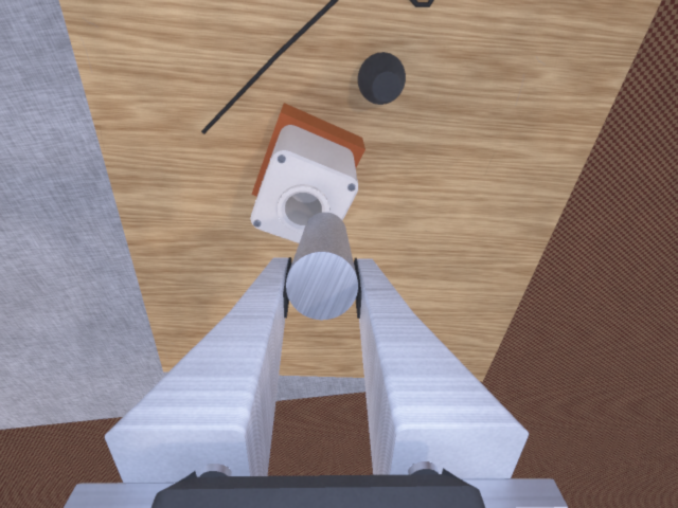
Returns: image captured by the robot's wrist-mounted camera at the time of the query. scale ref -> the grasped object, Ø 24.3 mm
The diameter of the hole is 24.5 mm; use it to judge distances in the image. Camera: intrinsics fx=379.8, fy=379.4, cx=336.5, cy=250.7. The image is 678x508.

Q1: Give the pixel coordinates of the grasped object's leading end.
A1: [325, 233]
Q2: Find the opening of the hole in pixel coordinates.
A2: [303, 210]
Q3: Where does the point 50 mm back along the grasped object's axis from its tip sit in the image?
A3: [323, 255]
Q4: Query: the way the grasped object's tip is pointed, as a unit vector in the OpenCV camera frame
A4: [-0.02, -0.24, 0.97]
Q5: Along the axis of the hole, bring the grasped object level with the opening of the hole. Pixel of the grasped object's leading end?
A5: [325, 205]
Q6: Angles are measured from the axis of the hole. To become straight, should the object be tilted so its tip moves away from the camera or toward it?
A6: It should be tilted so its tip moves toward the camera.
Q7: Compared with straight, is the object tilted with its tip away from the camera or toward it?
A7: It's tilted with its tip away from the camera.
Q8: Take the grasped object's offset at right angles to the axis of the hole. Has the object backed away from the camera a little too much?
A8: No
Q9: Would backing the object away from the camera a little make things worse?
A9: No
